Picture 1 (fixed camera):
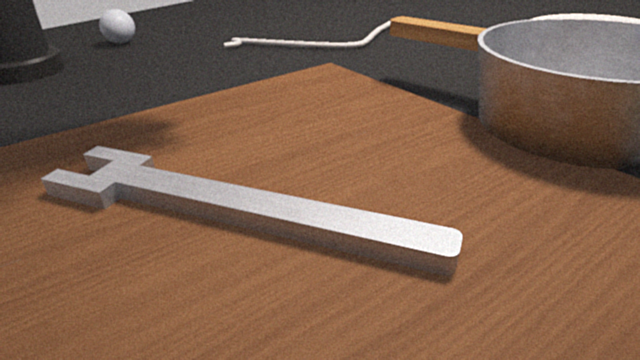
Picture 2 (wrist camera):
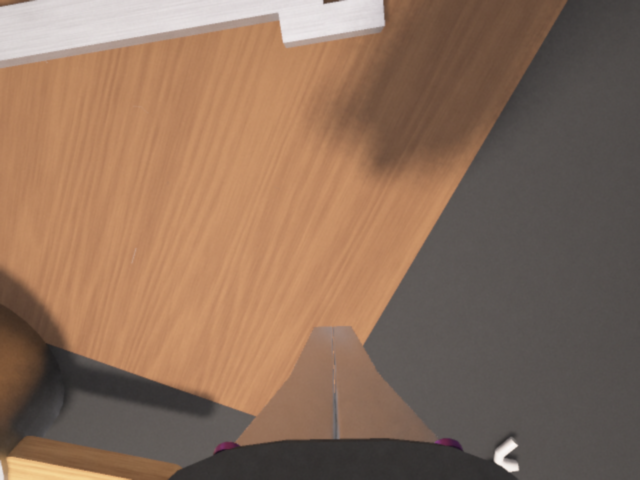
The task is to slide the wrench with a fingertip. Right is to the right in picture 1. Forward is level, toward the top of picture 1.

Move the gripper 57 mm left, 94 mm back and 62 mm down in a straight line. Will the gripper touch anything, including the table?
No.
